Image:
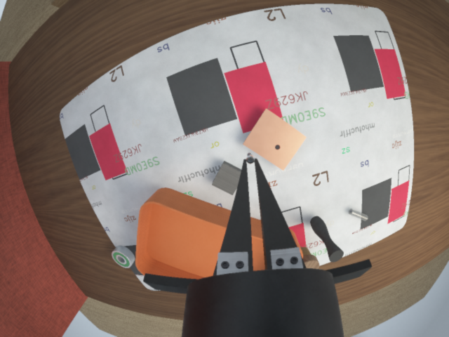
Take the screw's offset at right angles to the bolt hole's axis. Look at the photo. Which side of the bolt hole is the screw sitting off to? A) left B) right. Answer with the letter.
A
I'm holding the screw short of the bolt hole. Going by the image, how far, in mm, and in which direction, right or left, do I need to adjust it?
34 mm, right
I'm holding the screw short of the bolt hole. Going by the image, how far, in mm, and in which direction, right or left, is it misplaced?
34 mm, left
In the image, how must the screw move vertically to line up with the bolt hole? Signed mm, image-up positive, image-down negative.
+4 mm
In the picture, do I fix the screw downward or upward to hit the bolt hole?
Fix it upward in the picture.
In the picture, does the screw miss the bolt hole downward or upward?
It misses downward in the picture.
